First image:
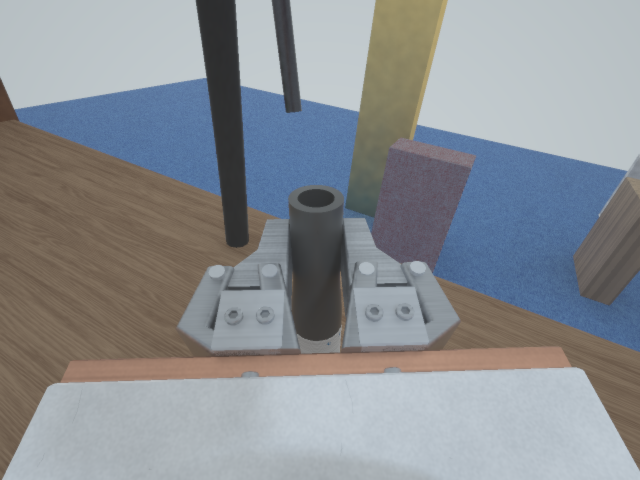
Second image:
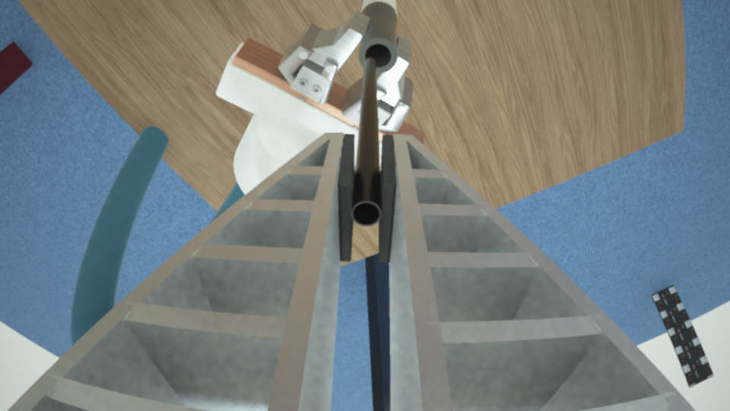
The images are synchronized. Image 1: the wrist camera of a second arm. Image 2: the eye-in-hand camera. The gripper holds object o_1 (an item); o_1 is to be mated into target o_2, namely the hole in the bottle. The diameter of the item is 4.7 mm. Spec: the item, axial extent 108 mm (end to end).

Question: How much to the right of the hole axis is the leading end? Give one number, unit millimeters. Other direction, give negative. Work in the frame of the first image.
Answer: -6.2

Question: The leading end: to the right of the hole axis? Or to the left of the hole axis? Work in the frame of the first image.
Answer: Left

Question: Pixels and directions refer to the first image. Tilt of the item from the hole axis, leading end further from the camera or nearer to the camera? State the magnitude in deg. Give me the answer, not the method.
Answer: 10.0 degrees nearer

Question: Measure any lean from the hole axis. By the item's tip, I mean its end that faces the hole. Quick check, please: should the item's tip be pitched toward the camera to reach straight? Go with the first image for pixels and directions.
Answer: No

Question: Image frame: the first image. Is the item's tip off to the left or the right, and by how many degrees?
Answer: The right, 4.8°

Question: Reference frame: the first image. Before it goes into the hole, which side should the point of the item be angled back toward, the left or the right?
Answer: It should be angled back toward the left.

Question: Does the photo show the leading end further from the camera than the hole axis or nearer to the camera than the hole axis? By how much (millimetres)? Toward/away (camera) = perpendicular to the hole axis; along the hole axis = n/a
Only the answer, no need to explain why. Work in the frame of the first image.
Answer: 4.7 mm further
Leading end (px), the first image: (293, 111)
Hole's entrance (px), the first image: (316, 197)
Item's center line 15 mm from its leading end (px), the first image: (286, 52)
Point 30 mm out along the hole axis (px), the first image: (315, 100)
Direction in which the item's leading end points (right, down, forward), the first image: [0.09, 0.89, 0.45]
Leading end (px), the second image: (370, 63)
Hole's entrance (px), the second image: (378, 55)
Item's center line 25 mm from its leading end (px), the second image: (370, 78)
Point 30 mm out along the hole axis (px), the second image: (377, 84)
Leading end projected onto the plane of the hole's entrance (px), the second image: (371, 41)
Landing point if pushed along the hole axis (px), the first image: (297, 191)

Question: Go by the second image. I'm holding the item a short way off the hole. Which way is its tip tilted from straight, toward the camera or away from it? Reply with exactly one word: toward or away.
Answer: away

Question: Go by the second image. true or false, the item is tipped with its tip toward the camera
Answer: false
